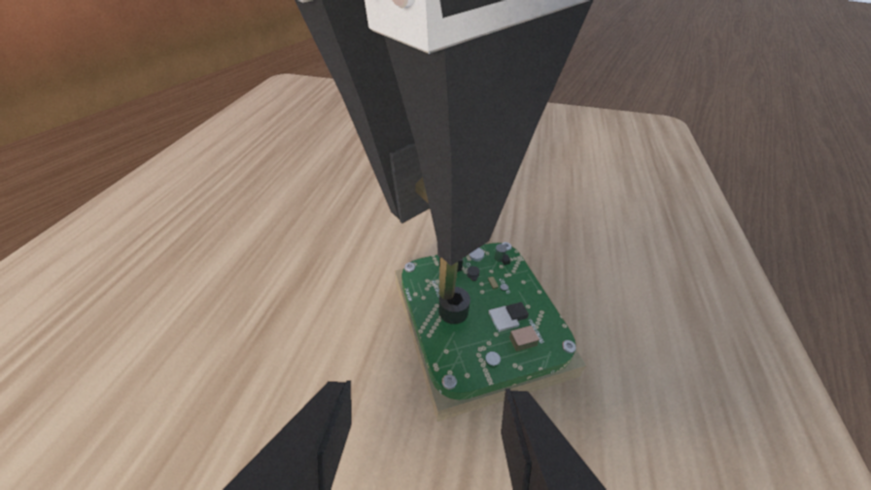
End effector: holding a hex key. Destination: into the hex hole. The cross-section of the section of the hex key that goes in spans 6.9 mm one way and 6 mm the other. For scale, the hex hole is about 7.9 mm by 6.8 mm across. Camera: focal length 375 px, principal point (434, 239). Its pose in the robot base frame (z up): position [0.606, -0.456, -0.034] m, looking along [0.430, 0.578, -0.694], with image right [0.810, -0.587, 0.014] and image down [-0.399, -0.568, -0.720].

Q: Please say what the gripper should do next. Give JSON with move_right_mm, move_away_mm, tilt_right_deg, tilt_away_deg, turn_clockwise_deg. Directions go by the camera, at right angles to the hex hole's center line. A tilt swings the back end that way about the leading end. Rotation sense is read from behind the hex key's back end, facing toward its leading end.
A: {"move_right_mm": 3.6, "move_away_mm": -2.0, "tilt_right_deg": -1, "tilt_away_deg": 5, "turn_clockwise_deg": 21}
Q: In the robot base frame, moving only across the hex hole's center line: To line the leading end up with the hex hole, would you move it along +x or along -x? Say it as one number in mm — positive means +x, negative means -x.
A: 1.4
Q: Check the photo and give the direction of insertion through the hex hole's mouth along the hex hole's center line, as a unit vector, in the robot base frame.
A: [0.00, 0.00, -1.00]
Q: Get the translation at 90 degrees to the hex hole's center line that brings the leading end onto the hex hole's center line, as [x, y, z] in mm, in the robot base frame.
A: [1.4, -3.8, 0.0]
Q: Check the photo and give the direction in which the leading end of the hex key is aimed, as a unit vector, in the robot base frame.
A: [0.04, 0.07, -1.00]
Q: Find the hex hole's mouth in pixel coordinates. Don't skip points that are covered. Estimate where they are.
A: (454, 298)
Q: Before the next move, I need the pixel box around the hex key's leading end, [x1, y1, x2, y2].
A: [439, 288, 453, 299]
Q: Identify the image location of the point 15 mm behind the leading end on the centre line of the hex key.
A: (448, 273)
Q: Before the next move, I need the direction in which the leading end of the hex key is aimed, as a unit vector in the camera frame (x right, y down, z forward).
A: [-0.02, 0.66, 0.75]
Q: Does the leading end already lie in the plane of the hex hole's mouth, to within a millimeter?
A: yes
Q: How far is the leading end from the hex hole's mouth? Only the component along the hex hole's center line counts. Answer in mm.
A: 0.4 mm
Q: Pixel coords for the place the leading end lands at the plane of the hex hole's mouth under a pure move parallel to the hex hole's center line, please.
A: (446, 294)
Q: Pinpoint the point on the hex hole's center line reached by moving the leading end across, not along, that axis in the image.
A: (454, 298)
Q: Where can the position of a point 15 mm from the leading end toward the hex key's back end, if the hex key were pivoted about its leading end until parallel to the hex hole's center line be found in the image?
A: (447, 270)
